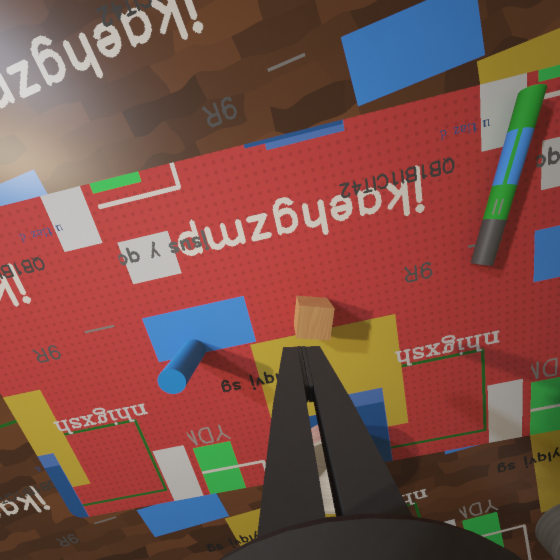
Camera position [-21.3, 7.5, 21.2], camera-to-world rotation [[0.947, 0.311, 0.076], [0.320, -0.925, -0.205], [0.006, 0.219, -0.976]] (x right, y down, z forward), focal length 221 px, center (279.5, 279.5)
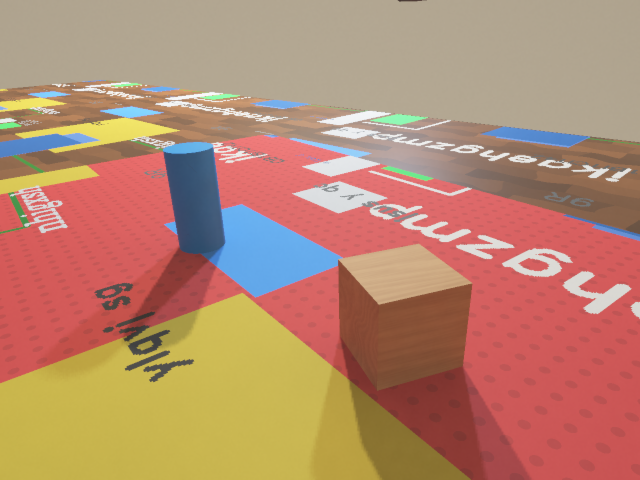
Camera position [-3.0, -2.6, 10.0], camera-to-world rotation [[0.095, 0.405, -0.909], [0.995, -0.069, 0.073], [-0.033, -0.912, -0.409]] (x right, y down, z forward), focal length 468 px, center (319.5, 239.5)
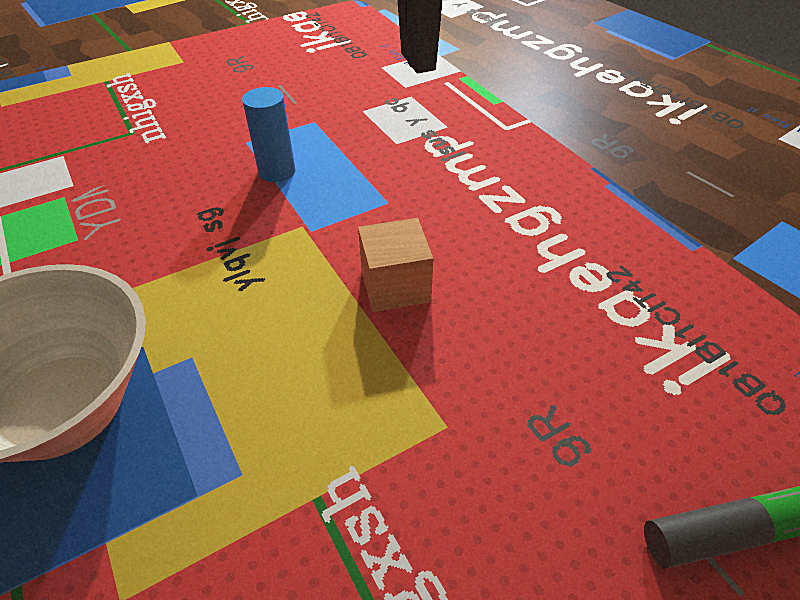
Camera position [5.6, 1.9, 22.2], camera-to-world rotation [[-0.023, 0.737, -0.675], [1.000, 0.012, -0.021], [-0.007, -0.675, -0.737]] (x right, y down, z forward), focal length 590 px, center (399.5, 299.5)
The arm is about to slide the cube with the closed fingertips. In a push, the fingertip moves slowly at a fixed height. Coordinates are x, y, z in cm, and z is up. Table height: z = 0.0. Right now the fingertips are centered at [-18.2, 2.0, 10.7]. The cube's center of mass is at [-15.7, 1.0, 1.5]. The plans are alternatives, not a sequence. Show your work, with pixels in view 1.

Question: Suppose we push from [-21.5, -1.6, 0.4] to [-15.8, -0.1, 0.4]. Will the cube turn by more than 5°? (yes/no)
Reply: Center of mass: [312, 316]
Path: [247, 318] to [306, 322]
Looking along the push, its line passes 1.1 cm right of the center of mass.
Pushing on the right turns it counterclockwise.
Answer: yes

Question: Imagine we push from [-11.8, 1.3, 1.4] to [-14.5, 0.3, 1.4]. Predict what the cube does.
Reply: Center of mass: [312, 316]
Path: [351, 325] to [321, 326]
Looking along the push, its line passes 1.1 cm left of the center of mass.
Pushing on the left turns it clockwise.
Answer: It slides, and turns clockwise by about 25° (seen from above).

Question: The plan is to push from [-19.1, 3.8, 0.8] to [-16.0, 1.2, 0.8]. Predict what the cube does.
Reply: Center of mass: [312, 316]
Path: [288, 277] to [309, 310]
The line of the push goes through the center of mass.
The fingertip meets that side 37° from head-on, so it slides along it, and the force ends up right of the center of mass.
That turns it counterclockwise.
Answer: It slides, and turns counterclockwise by about 5° (seen from above).
